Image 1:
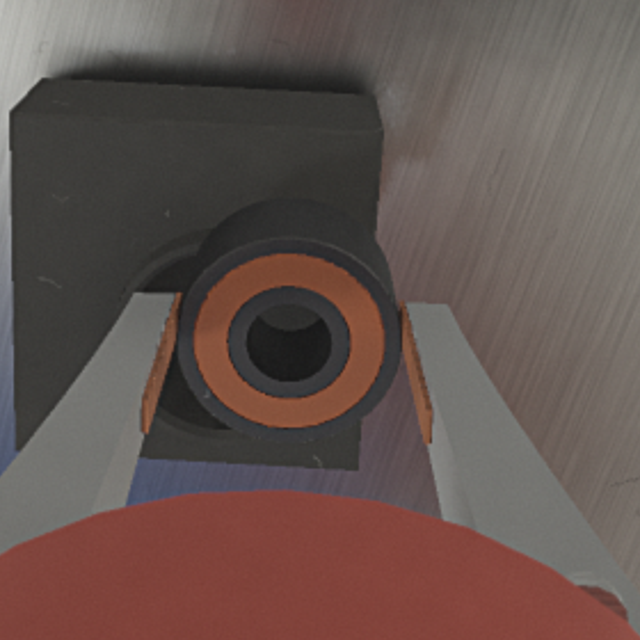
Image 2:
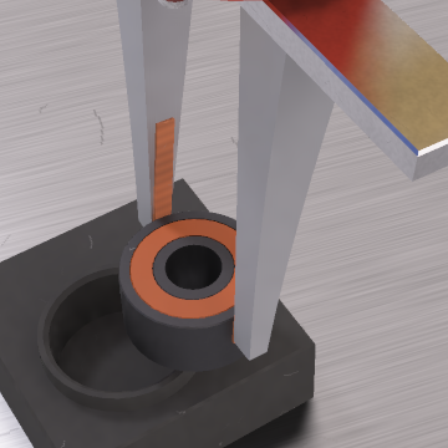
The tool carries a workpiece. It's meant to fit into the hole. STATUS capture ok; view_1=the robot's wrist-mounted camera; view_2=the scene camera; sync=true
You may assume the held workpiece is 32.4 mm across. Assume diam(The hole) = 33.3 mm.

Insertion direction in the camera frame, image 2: [-0.03, 0.65, 0.76]
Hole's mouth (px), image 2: (121, 327)
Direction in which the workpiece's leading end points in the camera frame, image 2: [-0.04, 0.65, 0.76]

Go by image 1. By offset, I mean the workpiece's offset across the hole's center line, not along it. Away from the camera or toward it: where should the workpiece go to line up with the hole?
Away from it

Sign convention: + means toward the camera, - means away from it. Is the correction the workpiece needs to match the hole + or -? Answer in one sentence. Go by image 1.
The correction is -.
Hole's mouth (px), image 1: (223, 346)
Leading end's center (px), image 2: (196, 311)
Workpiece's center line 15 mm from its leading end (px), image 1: (289, 339)
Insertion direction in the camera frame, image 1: [0.03, -0.26, 0.97]
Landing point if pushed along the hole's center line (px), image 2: (197, 332)
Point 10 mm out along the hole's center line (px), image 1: (218, 376)
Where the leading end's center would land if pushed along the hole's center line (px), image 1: (290, 272)
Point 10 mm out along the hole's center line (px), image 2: (117, 301)

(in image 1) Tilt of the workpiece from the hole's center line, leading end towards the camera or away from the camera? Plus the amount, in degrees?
Away, 1 deg
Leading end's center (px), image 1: (290, 294)

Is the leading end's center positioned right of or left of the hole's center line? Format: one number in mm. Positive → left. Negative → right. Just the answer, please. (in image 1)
-10

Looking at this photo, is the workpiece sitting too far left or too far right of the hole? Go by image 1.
It's sitting too far right.

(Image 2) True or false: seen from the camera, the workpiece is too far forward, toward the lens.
True

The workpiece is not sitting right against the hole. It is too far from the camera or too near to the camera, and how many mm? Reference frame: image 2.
Too near to the camera, by 4 mm.
